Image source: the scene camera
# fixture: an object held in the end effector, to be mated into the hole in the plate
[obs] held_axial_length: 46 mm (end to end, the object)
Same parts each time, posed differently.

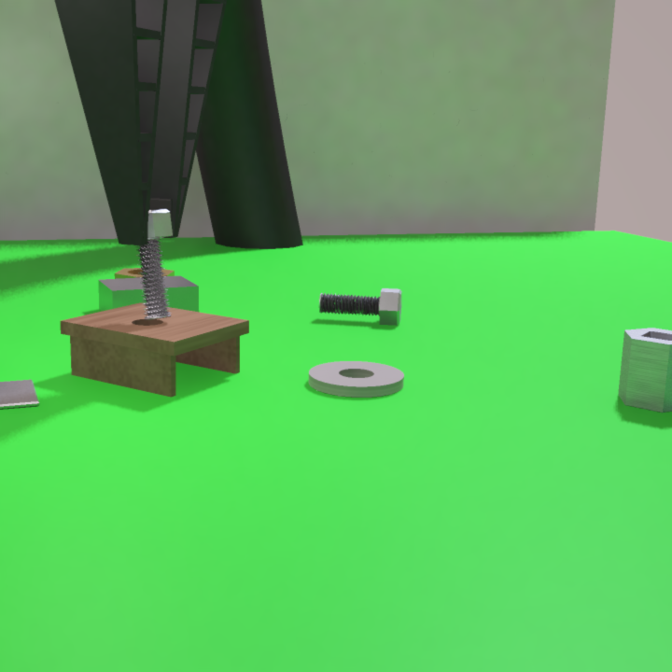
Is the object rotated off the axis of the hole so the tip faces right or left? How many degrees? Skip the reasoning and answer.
Right, 6 degrees

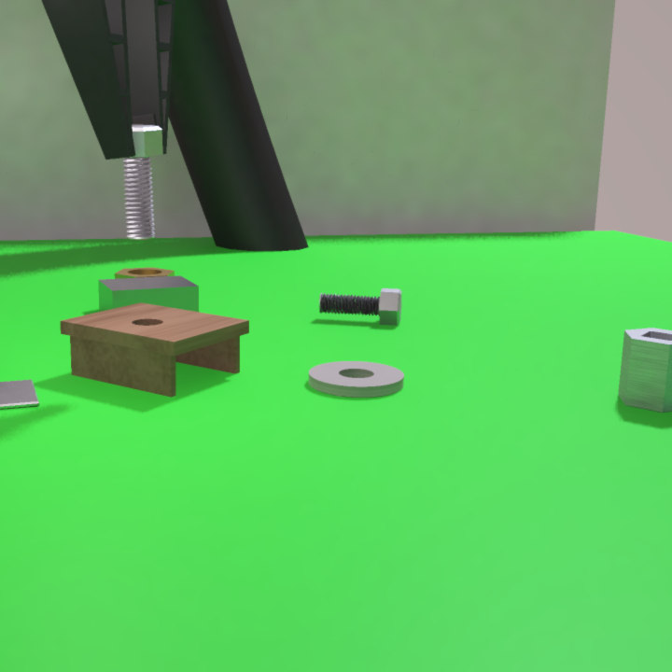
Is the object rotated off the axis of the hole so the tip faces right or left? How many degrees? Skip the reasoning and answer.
Right, 2 degrees
